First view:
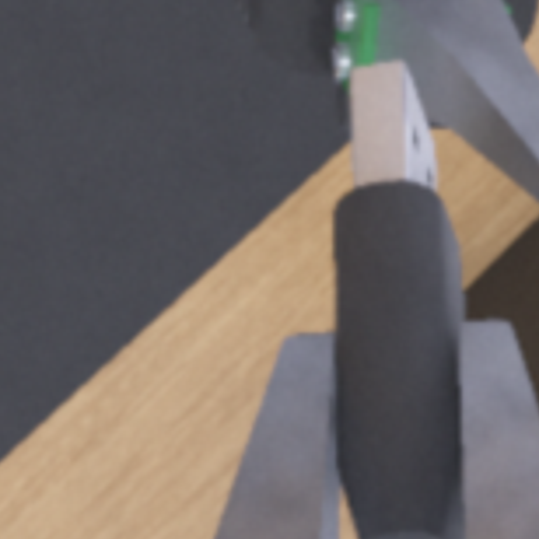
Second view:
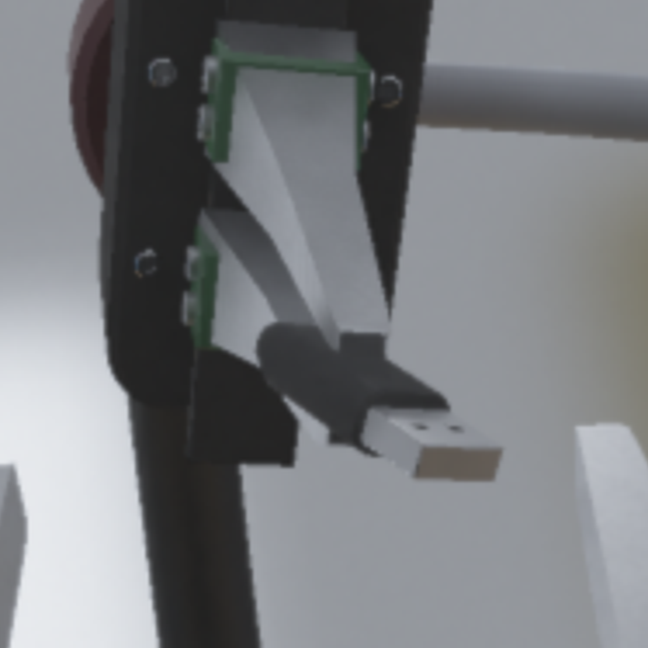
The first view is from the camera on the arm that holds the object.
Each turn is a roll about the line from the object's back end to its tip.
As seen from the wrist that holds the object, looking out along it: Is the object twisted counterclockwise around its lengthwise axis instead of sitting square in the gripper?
yes
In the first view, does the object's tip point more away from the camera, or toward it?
away
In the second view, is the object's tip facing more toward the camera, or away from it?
toward
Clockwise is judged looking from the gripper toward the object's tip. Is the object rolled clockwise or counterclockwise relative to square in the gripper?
counterclockwise
